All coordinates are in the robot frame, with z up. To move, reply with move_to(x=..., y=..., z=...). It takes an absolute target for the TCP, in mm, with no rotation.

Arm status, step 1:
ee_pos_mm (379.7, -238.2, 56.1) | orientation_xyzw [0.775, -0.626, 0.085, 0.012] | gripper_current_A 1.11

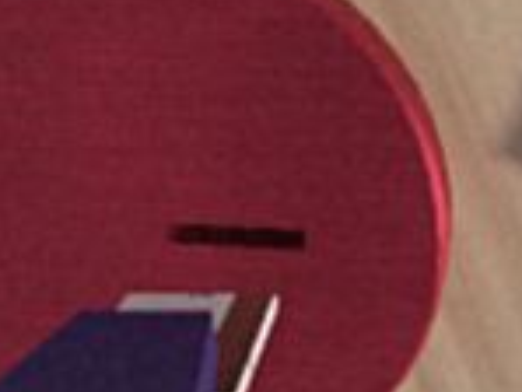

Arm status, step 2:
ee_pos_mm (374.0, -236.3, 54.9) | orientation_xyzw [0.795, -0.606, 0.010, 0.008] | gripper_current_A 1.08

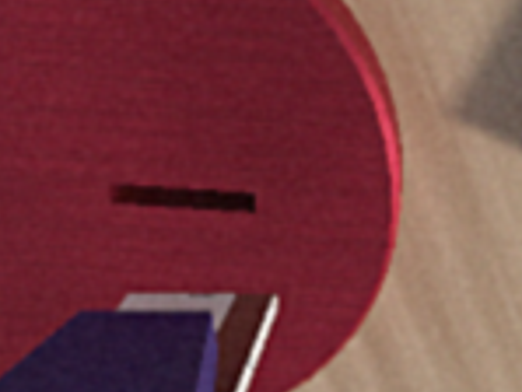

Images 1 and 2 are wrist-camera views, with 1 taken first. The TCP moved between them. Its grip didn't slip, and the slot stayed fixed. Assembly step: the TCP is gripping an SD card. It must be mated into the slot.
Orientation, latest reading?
[0.795, -0.606, 0.010, 0.008]
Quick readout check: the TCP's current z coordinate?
54.9 mm
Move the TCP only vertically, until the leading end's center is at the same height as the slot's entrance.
move_to(x=374.0, y=-236.3, z=34.0)
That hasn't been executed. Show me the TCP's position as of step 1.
(379.7, -238.2, 56.1)
